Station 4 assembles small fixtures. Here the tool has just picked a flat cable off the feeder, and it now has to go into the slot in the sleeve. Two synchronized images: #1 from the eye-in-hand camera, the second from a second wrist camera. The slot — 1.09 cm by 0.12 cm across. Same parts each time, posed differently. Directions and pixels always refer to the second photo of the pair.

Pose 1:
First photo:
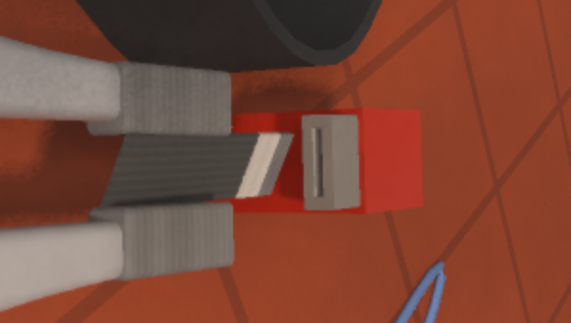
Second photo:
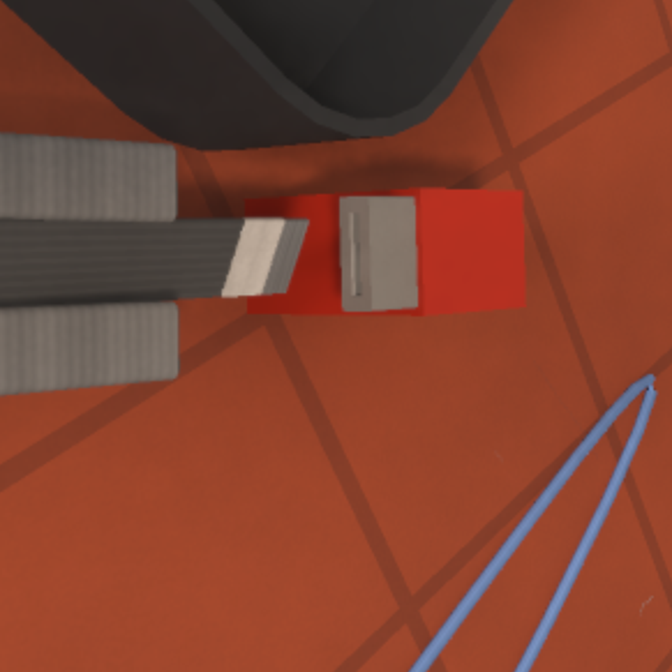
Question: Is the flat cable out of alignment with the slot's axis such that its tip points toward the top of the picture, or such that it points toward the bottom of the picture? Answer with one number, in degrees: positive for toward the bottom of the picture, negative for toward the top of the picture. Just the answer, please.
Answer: 0
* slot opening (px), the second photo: (355, 253)
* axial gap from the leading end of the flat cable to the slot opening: 8 mm

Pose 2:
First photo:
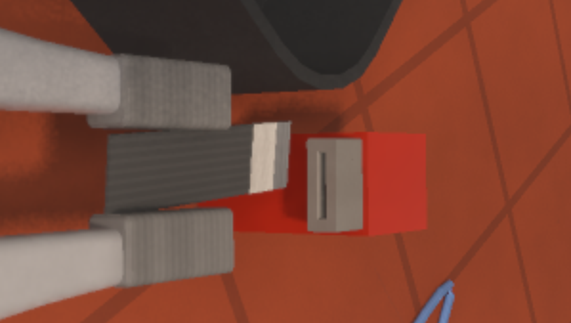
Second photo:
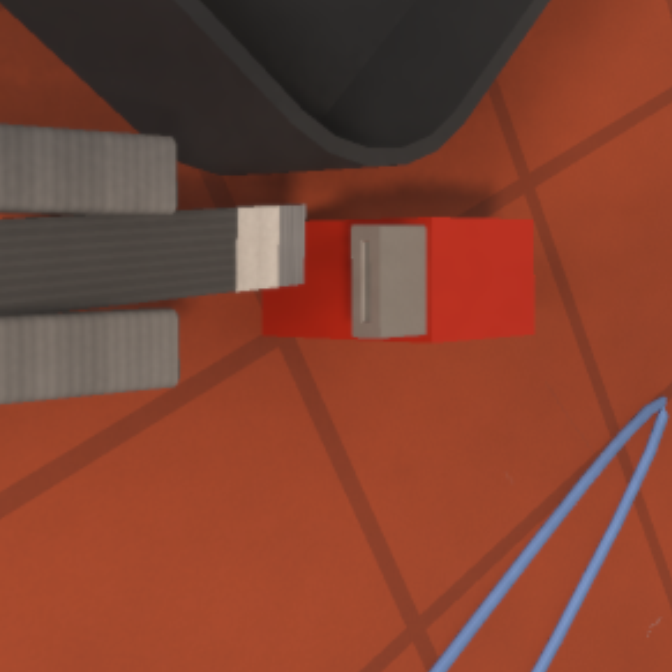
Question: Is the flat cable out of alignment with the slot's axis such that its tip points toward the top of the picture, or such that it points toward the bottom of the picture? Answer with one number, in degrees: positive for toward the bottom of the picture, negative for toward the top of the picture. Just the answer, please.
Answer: -4
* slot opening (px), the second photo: (365, 281)
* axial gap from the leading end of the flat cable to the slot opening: 10 mm

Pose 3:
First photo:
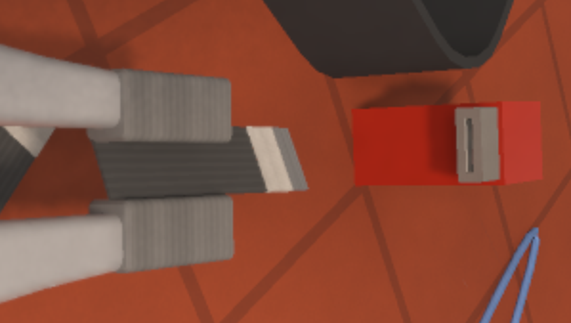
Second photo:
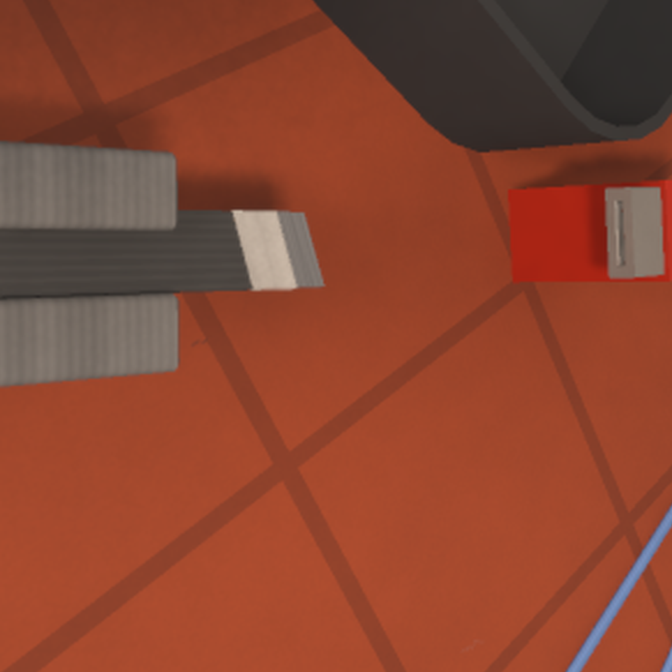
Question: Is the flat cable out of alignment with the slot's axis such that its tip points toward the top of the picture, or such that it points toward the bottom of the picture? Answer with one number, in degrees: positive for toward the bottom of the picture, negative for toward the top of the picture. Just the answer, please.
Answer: +2
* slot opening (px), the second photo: (619, 232)
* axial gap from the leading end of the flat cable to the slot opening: 62 mm

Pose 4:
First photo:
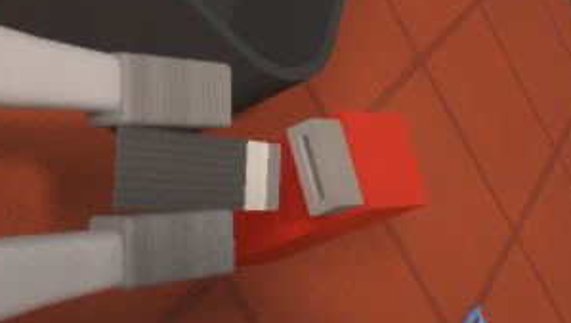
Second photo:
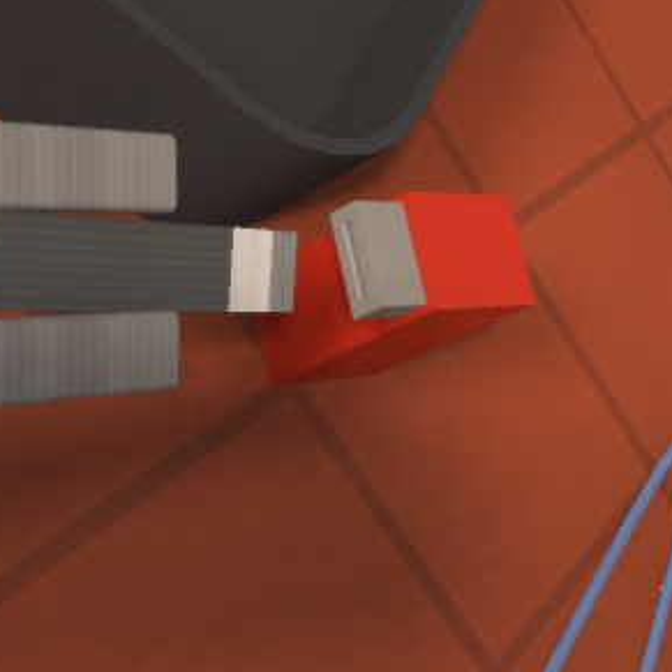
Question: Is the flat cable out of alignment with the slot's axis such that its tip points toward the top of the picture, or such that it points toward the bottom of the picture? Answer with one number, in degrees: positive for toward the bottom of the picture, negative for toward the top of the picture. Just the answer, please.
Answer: +3
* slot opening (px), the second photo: (354, 259)
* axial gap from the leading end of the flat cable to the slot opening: 10 mm
